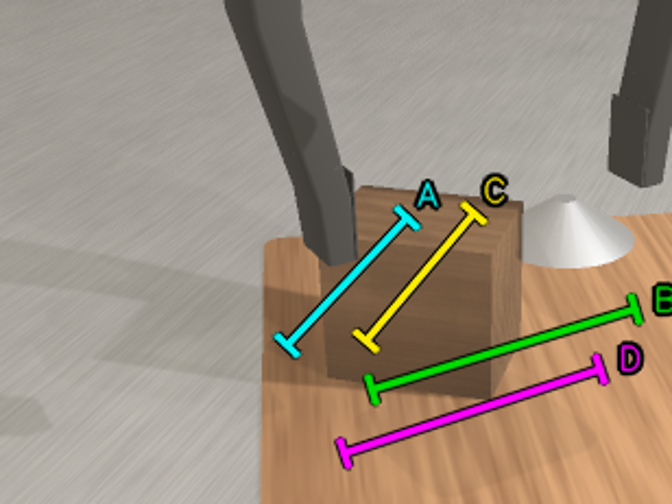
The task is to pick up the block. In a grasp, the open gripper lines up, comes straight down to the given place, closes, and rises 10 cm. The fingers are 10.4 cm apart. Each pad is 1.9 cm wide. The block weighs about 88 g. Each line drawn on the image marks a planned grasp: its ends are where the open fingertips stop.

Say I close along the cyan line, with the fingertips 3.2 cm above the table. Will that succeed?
Yes.
